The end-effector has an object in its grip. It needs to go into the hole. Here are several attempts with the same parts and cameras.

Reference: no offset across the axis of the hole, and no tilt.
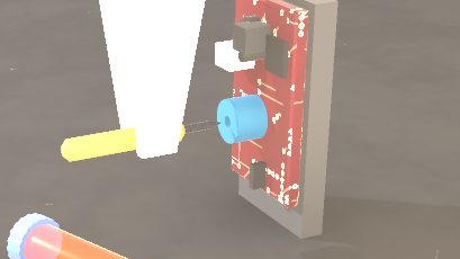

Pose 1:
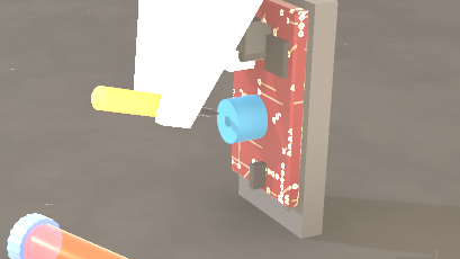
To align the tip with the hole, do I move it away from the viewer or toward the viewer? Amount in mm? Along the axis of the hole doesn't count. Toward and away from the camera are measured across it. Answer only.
1.5 mm toward
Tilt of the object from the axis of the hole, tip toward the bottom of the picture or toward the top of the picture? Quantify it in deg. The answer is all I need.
11 deg down
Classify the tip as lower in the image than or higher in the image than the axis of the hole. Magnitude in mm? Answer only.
2.7 mm higher
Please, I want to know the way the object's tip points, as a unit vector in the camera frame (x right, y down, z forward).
[0.74, -0.02, 0.68]
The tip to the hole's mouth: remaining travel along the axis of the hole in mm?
1.6 mm

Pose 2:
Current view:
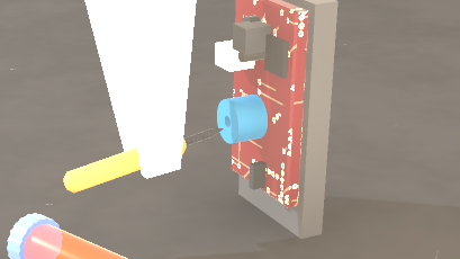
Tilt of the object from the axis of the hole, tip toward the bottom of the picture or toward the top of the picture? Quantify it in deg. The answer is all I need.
9 deg up
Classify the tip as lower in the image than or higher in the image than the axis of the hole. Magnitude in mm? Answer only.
1.8 mm lower
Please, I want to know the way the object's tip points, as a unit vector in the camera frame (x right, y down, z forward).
[0.93, -0.34, 0.13]
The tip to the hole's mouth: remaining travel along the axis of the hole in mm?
1.8 mm

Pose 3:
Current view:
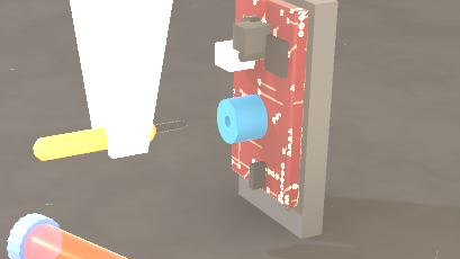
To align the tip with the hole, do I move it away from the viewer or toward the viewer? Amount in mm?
5.4 mm toward
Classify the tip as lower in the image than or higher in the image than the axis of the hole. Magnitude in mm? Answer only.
1.6 mm higher
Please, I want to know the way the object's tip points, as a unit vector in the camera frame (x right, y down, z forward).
[0.90, -0.21, 0.37]
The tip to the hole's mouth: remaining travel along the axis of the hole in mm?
9.4 mm

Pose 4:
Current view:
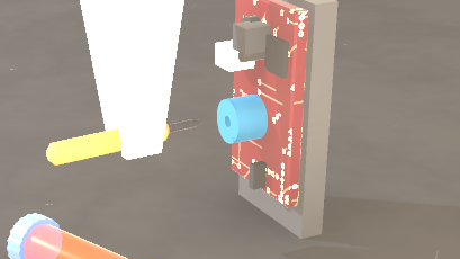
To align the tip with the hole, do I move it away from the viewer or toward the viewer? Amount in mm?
2.1 mm toward
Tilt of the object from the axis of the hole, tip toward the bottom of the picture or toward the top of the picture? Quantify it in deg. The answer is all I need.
2 deg up
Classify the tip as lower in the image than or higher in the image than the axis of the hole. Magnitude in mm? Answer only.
1.5 mm higher
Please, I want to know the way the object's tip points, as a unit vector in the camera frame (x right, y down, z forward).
[0.91, -0.24, 0.34]
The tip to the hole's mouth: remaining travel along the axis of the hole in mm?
6.4 mm

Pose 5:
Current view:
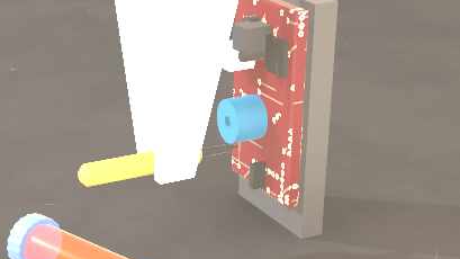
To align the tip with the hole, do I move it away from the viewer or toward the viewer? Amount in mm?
4.9 mm away
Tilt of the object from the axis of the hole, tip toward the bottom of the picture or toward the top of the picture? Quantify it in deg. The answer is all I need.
0 deg
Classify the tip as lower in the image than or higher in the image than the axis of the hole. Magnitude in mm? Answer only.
7.6 mm lower
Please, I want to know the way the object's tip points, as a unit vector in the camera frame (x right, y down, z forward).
[0.92, -0.21, 0.33]
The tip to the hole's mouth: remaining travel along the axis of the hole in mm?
0.5 mm

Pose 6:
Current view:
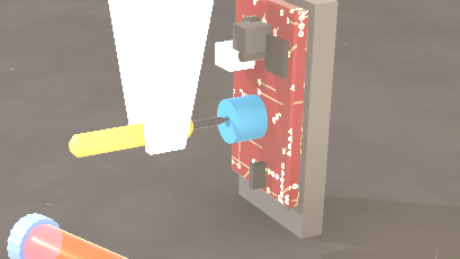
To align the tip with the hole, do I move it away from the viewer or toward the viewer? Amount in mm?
2.3 mm away
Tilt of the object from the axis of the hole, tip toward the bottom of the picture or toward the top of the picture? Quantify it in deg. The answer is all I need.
0 deg
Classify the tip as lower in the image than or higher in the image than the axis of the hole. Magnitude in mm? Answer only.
0.7 mm higher
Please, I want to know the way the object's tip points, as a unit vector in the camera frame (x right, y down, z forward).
[0.92, -0.21, 0.32]
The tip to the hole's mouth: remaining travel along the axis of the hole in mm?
0.4 mm
